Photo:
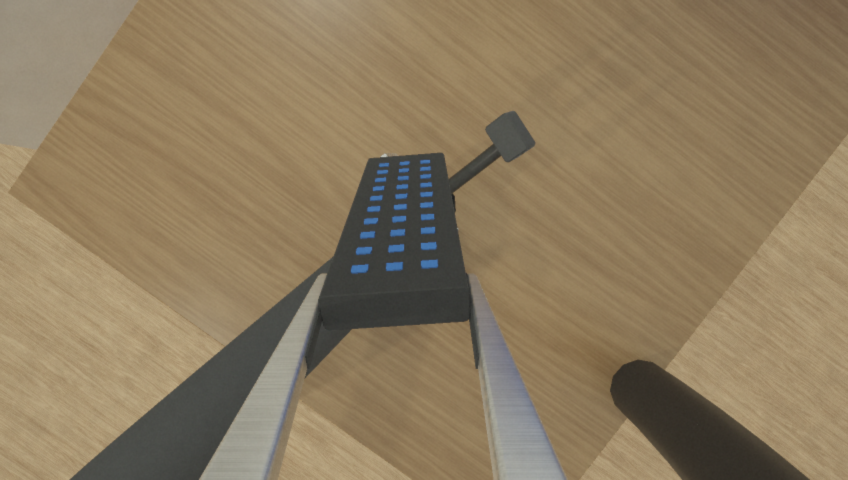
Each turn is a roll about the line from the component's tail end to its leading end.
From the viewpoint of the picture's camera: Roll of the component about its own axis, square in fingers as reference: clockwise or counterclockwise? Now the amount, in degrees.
counterclockwise, 4.6 degrees

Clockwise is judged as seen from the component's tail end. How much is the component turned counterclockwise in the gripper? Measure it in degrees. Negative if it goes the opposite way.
4.6
